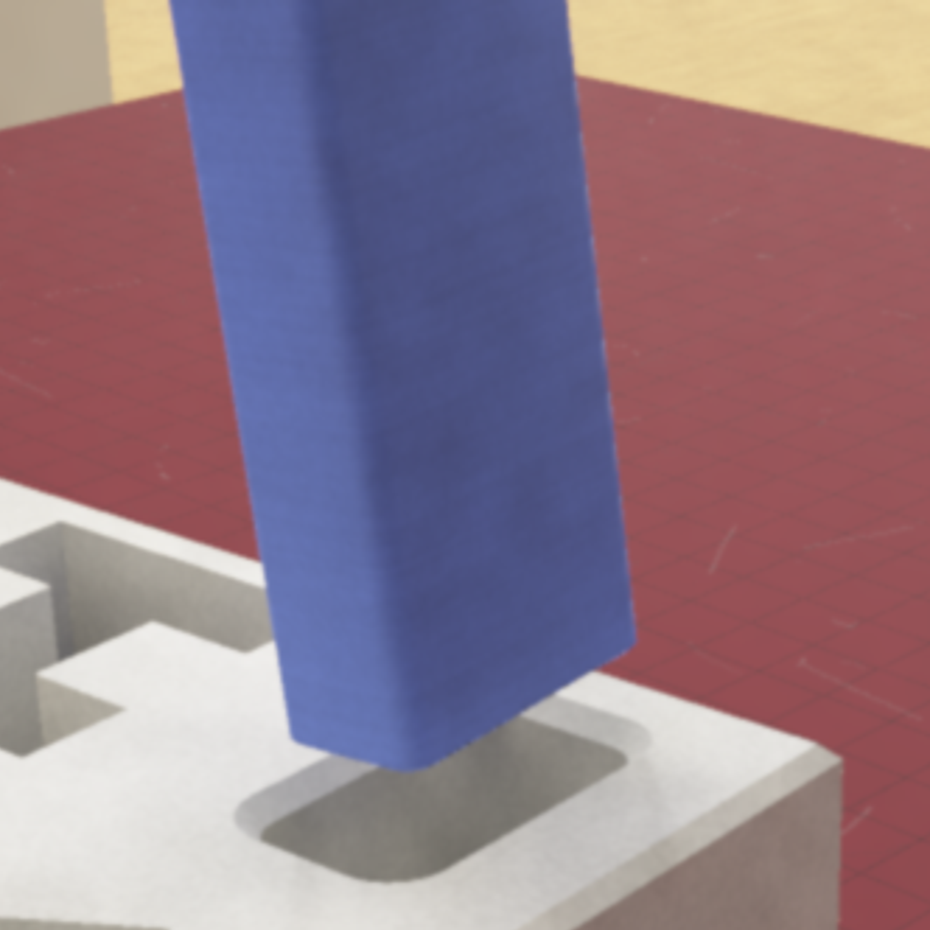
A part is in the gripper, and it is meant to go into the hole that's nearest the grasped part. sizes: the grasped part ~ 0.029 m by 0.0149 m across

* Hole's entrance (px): [447, 776]
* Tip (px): [467, 690]
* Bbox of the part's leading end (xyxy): [277, 613, 649, 778]
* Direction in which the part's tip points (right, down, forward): [0.11, 0.91, 0.41]
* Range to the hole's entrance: 23.3 cm
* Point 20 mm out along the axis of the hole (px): [438, 550]
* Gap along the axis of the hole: 7.9 mm
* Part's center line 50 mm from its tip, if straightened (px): [444, 72]
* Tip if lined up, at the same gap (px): [444, 689]
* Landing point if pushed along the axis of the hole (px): [470, 777]
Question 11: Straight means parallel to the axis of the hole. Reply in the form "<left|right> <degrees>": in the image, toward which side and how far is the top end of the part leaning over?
left 5
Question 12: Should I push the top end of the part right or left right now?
Right
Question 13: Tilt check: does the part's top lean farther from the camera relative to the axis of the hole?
Yes
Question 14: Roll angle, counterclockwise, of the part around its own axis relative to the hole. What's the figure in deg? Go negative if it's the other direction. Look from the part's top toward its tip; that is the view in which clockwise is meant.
0
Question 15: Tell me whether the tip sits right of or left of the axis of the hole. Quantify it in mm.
Right, 1.9 mm
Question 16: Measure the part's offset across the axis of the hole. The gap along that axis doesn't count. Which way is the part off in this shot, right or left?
It's off to the right.
